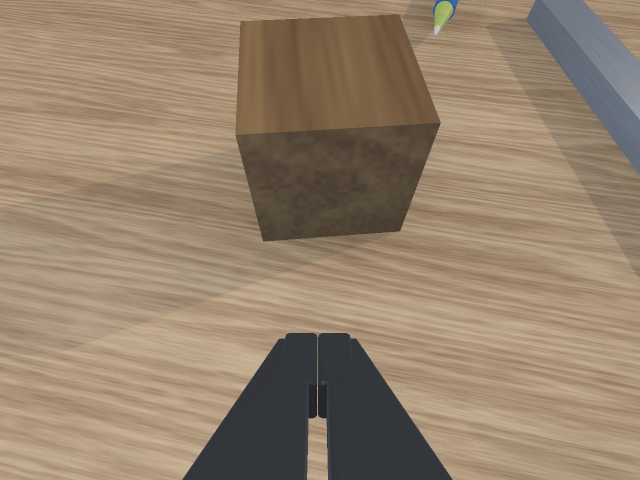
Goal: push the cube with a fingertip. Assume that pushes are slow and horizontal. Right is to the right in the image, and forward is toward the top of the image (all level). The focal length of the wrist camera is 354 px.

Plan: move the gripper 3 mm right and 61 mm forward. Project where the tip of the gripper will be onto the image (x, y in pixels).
(327, 163)

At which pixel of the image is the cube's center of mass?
(326, 135)

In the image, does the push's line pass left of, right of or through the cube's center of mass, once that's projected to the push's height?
Through it

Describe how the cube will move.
It slides along with almost no turn.
